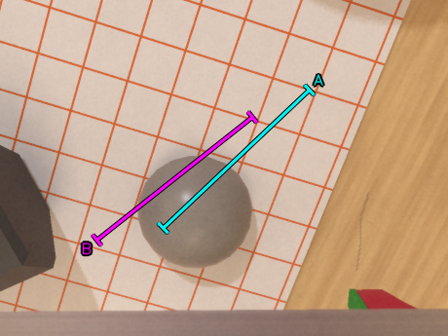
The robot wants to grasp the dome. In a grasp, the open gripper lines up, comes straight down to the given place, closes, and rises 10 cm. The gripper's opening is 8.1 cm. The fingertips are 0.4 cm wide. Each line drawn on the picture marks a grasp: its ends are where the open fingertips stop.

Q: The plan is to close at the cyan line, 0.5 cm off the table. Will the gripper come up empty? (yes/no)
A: yes
